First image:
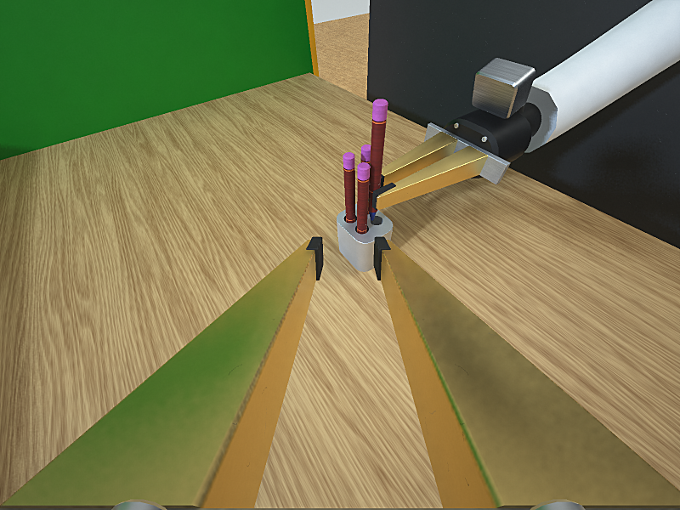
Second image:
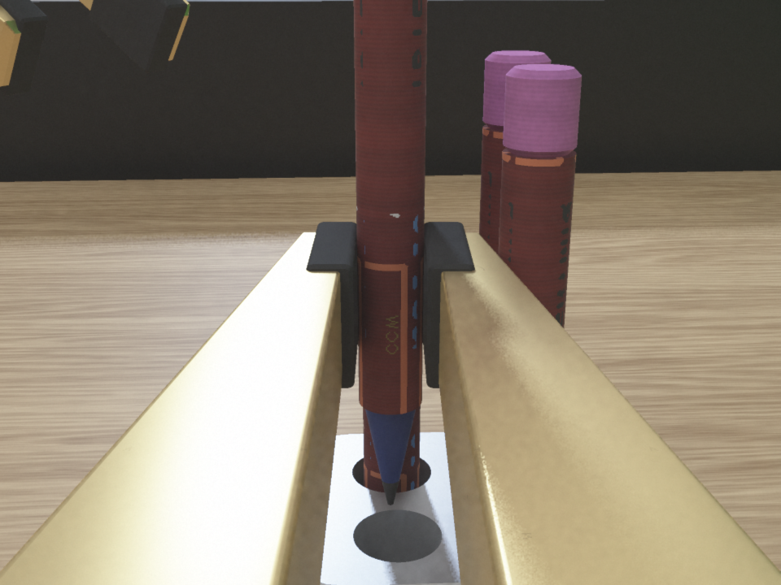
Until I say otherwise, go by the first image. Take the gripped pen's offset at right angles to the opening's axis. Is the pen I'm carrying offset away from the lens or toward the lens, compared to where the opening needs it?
It's offset toward the lens.
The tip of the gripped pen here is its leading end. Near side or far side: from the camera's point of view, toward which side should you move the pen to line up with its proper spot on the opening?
Far side
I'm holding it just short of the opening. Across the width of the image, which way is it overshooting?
To the left.
